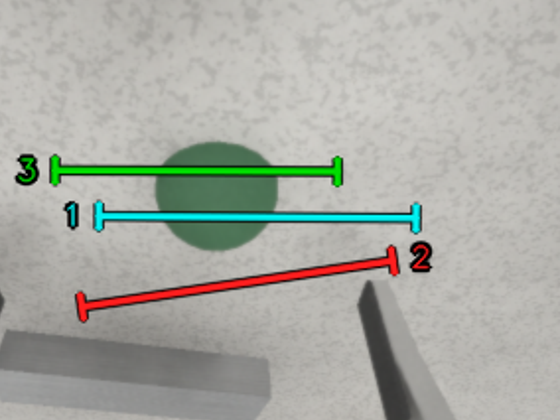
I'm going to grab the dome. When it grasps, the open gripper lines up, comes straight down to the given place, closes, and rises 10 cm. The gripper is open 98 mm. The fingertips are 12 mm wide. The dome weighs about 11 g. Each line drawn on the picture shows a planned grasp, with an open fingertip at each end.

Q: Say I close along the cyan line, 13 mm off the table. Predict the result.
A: It slips out of the fingers as they lift.
